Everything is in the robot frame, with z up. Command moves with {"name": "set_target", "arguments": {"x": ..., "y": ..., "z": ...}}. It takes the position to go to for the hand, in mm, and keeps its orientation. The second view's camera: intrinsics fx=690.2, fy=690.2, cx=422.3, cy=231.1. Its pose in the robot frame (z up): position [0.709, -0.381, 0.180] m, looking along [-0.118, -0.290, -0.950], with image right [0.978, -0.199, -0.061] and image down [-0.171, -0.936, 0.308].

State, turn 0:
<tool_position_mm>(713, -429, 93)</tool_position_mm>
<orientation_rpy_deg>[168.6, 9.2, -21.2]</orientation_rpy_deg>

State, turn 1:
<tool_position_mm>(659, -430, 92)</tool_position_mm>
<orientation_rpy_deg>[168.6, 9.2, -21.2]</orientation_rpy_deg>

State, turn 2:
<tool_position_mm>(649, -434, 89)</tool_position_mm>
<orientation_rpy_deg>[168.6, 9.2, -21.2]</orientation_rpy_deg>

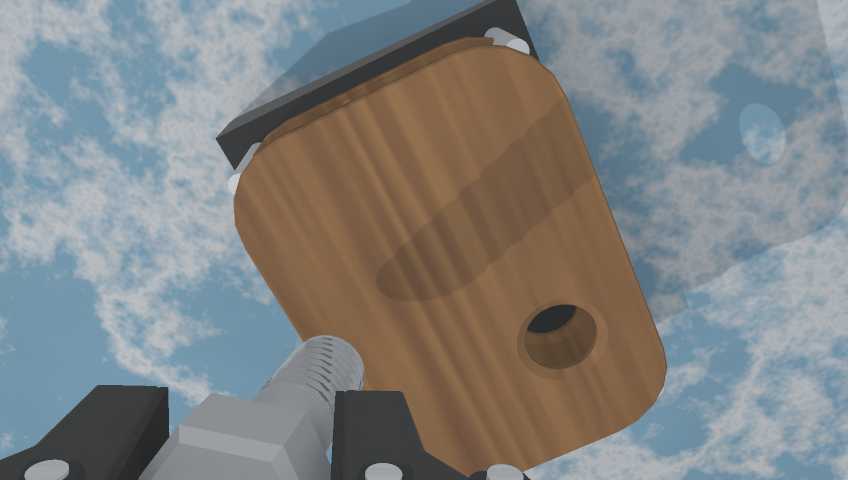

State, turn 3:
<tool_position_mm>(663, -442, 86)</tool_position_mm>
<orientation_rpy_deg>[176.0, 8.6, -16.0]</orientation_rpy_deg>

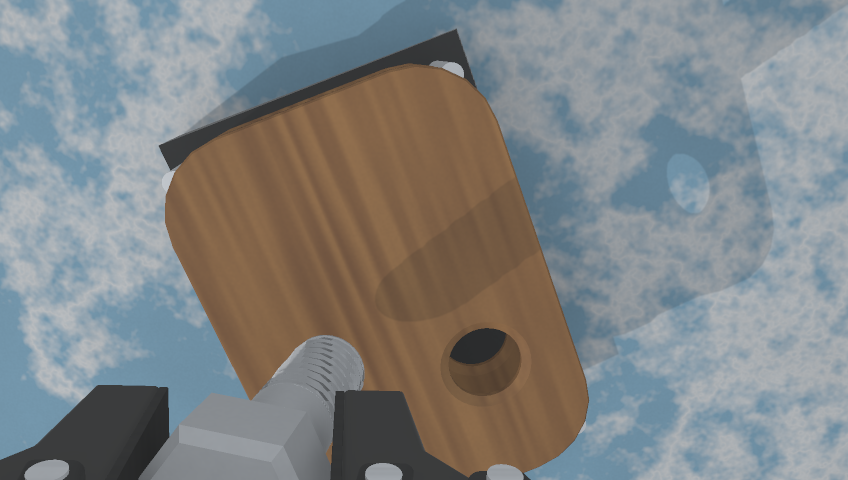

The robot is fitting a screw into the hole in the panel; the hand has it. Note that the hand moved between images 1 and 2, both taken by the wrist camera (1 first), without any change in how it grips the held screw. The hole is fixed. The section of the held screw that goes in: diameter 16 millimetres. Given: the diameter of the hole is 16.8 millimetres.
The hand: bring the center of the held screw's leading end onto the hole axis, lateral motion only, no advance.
{"name": "set_target", "arguments": {"x": 696, "y": -454, "z": 81}}
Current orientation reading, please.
[176.0, 8.6, -16.0]
